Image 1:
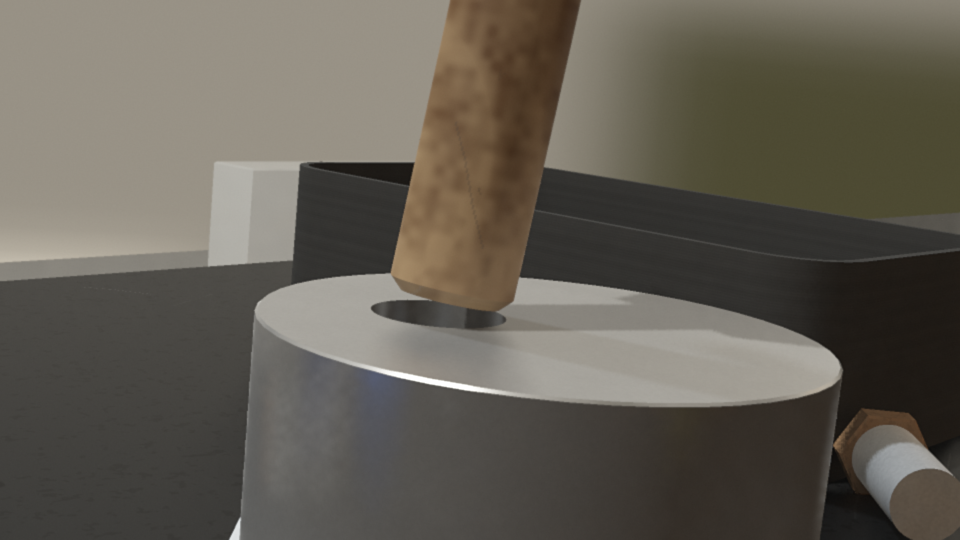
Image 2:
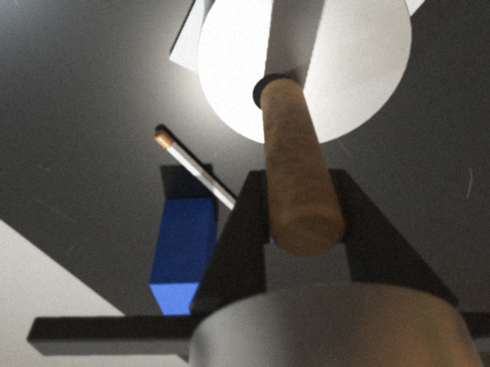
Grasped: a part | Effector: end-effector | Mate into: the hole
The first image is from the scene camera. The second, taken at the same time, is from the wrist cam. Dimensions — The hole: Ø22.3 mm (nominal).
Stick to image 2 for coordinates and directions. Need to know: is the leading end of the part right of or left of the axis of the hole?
right
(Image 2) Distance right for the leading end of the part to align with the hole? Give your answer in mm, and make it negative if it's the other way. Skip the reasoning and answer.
-3.0
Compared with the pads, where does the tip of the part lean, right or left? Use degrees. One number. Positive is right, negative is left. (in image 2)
0
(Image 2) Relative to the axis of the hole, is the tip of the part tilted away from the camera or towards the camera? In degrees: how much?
9° away
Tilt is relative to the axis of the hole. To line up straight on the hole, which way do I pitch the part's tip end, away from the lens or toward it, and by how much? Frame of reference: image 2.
Toward the lens, 9°
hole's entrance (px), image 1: (438, 313)
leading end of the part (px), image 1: (449, 299)
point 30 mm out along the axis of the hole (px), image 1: (455, 129)
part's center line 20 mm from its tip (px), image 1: (476, 177)
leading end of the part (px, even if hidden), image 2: (282, 97)
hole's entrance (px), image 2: (275, 94)
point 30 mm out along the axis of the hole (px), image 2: (280, 134)
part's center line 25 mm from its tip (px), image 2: (286, 123)
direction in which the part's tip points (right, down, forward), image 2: [0.01, -0.60, 0.80]
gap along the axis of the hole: 3.0 mm
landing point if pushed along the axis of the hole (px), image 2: (281, 94)
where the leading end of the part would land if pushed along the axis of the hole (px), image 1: (448, 317)
